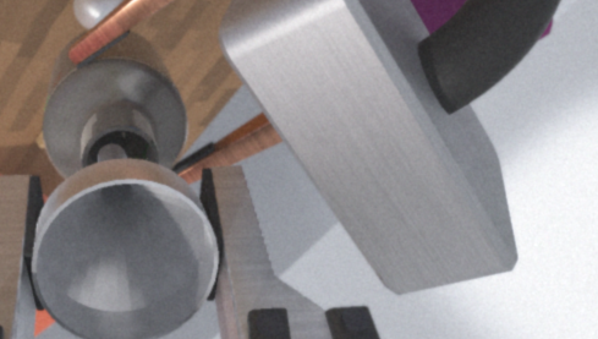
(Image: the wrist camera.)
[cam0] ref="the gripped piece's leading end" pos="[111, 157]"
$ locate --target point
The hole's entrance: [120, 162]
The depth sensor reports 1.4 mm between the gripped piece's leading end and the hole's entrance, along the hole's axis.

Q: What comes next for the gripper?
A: It's lined up and straight, so slide it straight in.
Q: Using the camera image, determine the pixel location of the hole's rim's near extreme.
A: [116, 130]
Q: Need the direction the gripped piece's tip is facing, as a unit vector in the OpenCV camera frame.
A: [-0.12, -0.26, 0.96]
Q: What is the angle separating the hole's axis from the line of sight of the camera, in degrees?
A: 23°
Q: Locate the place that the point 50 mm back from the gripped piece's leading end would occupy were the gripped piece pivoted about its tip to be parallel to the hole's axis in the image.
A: [122, 253]
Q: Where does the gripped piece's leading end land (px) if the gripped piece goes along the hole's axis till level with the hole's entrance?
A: [111, 155]
